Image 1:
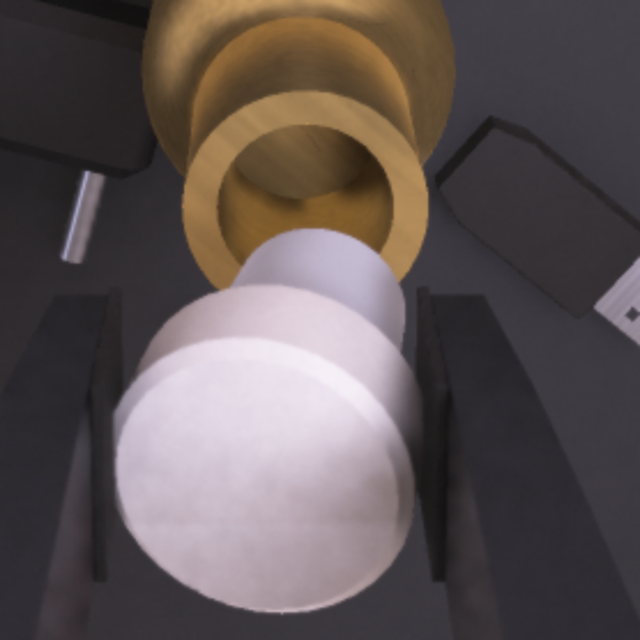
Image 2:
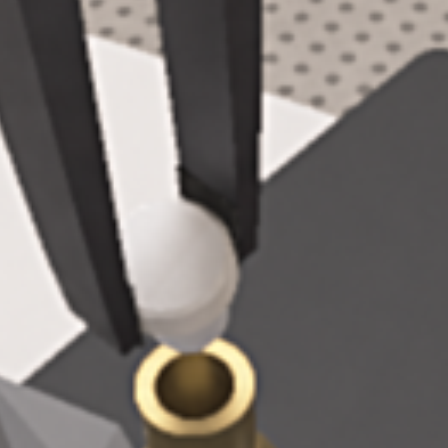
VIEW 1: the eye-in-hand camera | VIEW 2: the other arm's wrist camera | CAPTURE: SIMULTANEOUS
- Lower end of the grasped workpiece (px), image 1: (319, 306)
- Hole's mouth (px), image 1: (305, 209)
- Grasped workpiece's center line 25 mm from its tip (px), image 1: (255, 485)
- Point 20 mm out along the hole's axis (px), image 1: (309, 298)
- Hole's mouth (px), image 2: (194, 385)
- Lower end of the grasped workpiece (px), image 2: (189, 317)
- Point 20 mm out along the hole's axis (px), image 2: (186, 323)
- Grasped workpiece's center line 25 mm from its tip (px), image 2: (165, 255)
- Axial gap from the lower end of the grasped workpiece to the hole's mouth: 21.4 mm
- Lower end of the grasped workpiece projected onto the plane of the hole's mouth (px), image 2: (197, 382)
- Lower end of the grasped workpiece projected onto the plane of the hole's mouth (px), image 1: (313, 210)
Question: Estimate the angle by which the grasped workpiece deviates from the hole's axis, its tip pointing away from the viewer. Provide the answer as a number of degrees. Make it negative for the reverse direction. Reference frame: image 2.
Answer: +11
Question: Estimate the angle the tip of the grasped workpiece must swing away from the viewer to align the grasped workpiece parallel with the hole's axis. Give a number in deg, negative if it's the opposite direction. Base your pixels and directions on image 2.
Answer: -11
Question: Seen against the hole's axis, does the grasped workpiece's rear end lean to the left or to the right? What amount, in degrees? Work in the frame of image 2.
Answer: Left, 6°
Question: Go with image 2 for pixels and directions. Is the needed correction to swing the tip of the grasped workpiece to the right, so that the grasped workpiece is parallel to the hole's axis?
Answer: No
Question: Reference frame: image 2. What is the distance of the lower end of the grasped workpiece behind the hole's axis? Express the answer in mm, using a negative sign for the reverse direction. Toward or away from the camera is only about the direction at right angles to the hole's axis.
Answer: +0.4
